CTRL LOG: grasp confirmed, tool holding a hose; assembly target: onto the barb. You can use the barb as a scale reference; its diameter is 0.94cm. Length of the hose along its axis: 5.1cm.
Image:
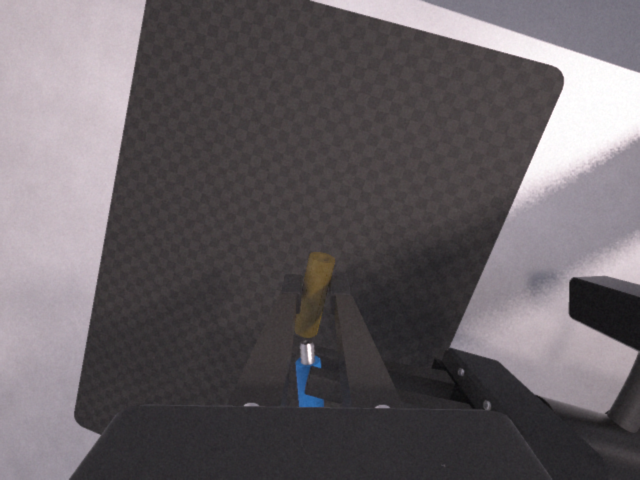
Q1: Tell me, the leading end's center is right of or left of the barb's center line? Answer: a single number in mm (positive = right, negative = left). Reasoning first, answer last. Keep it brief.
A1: Leading end at (305, 330), barb at (306, 342)
Gap along the axis ≈ 7.1 mm
Pushed straight on, it lands at (306, 340)
Its miss has a component of 0.1 px left
Scale that way ≈ 1.59 px/mm
Offset = 0.1 / 1.59 = 0.1 mm
So: -0.1
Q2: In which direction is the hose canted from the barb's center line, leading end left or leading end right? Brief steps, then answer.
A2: Leading end at (305, 330)
50 mm back along its center line: (322, 258)
If it were straight, that would be at (299, 252)
The difference has a component of 21.5 px right
At about 1.67 px/mm, that's 21.5 / 1.67 = 12.9 mm
Its tail end leans asin(12.9 / 50) = 15° that way, so its leading end points left
So: left
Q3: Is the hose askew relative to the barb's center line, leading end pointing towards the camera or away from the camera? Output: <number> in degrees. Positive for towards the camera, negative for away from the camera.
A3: -13
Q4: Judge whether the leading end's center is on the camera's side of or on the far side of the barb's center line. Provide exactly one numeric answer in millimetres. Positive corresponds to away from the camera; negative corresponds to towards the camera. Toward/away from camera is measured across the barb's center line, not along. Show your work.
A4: Leading end at (305, 330), barb at (306, 342)
Gap along the axis ≈ 7.1 mm
Pushed straight on, it lands at (306, 340)
Its miss has a component of 1.2 px away from the camera
Scale that way ≈ 0.72 px/mm
Offset = 1.2 / 0.72 = 1.7 mm
So: 1.7
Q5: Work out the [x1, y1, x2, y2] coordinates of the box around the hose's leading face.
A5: [293, 322, 317, 338]
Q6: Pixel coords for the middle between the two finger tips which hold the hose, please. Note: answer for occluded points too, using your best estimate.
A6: (315, 284)
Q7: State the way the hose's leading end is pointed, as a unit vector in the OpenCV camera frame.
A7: [-0.21, 0.93, 0.30]
